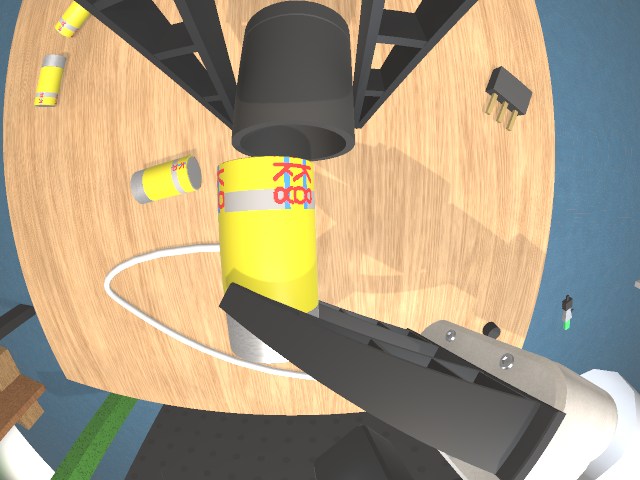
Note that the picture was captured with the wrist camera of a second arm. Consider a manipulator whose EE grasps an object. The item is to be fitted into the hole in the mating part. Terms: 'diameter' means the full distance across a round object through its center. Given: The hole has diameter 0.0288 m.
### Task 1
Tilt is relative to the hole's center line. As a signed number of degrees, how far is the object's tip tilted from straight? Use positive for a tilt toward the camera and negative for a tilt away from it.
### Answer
+5°

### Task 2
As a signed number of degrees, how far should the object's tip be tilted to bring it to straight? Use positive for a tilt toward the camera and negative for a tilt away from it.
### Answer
-5°

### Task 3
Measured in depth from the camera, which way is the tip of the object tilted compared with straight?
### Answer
Toward the camera

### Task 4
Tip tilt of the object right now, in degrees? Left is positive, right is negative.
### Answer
+3°

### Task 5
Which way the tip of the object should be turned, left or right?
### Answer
It should be turned to the right.

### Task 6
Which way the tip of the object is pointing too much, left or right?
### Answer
It points too much to the left.

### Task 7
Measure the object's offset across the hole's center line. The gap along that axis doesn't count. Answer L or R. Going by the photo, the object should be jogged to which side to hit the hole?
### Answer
R

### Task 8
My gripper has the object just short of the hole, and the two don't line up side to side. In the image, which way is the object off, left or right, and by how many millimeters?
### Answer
Left, 7 mm
